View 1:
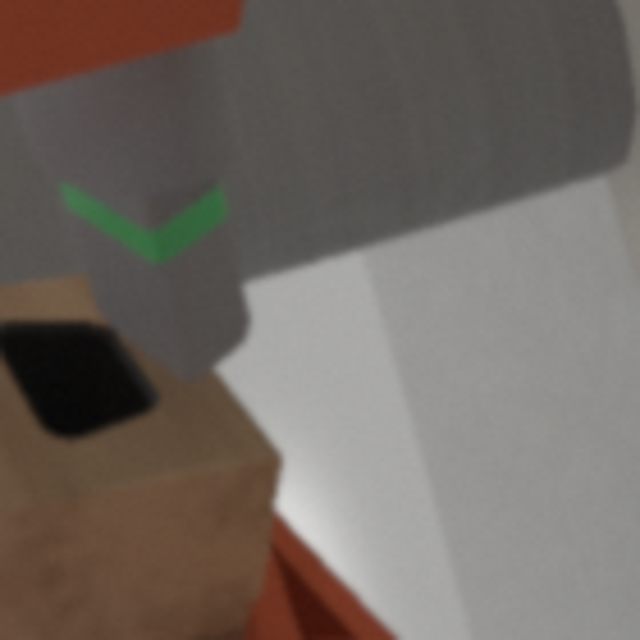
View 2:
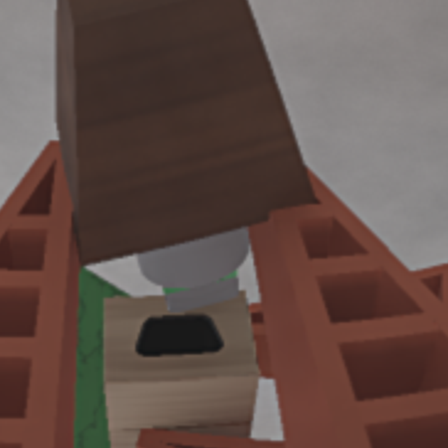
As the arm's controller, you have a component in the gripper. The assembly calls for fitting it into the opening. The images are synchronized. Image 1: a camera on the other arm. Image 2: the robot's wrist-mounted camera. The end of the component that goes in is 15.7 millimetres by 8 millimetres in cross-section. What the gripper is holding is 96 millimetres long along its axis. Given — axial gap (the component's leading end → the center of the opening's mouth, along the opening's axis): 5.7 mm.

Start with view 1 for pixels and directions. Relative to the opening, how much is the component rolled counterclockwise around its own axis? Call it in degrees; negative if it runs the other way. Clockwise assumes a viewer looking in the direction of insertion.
8

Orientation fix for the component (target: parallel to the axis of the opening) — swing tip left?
yes

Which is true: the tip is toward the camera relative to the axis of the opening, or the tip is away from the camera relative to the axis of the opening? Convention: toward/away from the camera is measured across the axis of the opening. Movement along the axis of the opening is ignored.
toward

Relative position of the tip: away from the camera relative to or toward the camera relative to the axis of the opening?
toward

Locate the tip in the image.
(181, 333)

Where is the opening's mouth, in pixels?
(75, 371)

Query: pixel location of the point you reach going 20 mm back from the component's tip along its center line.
(125, 118)

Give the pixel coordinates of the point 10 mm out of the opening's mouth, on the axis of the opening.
(81, 270)

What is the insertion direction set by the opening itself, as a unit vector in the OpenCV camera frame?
[-0.02, 0.88, 0.47]

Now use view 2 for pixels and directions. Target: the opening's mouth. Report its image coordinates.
(178, 334)

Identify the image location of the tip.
(200, 291)

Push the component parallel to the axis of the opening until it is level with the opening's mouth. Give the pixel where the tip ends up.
(200, 308)

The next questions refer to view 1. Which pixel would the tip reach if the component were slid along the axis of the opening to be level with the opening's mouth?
(175, 390)

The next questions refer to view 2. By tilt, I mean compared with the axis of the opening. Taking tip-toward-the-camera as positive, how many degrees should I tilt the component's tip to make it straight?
17 degrees

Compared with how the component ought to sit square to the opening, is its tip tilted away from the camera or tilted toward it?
Away from the camera

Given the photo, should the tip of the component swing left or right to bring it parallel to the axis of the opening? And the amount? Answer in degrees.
left, 5°

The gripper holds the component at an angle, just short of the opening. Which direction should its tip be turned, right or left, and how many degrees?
Left, 5 degrees

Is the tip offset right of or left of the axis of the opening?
right

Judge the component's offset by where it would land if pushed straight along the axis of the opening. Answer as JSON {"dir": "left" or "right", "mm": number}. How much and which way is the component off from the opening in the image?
{"dir": "right", "mm": 4.5}
